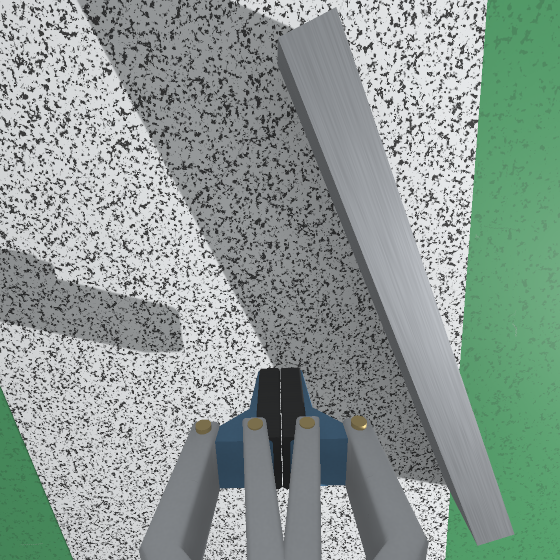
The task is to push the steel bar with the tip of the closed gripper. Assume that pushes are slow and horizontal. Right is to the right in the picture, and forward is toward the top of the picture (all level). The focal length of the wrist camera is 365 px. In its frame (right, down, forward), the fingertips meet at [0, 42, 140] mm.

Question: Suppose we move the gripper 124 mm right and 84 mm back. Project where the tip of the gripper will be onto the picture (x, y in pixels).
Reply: [548, 540]

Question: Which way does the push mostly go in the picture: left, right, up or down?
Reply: right

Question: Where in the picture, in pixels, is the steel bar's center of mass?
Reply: [410, 327]

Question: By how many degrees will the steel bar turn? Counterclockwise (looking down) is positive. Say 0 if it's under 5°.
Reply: 13

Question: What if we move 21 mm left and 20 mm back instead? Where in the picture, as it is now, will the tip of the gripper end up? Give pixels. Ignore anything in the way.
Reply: [227, 432]

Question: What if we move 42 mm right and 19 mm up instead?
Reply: [405, 424]

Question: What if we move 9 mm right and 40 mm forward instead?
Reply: [307, 291]
